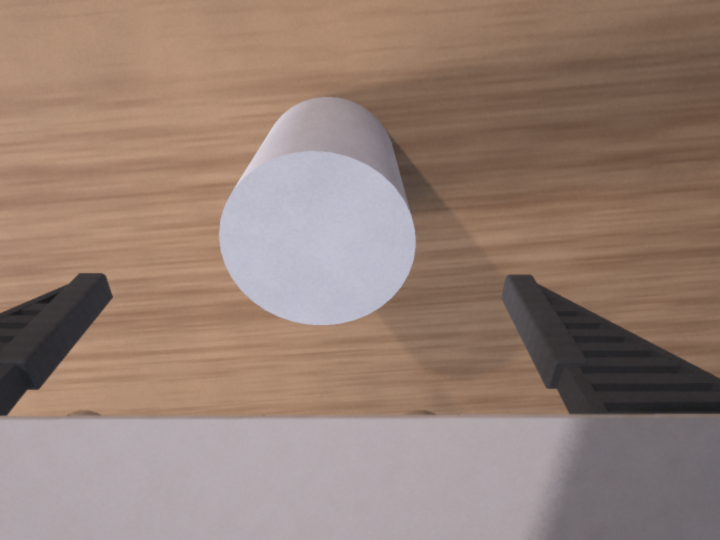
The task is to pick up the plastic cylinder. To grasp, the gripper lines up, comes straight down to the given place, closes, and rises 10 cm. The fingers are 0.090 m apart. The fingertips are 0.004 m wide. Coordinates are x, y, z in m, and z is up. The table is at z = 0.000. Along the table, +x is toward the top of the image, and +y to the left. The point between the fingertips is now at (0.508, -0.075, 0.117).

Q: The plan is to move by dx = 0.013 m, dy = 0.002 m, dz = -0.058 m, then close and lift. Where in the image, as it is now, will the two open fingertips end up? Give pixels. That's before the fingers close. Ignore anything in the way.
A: (176, 153) and (453, 155)

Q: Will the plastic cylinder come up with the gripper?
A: No

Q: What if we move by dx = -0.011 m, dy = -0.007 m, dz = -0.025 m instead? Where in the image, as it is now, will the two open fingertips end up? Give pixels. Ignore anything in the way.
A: (186, 269) and (496, 270)

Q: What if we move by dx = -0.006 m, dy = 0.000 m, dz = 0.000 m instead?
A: (118, 307) and (498, 308)
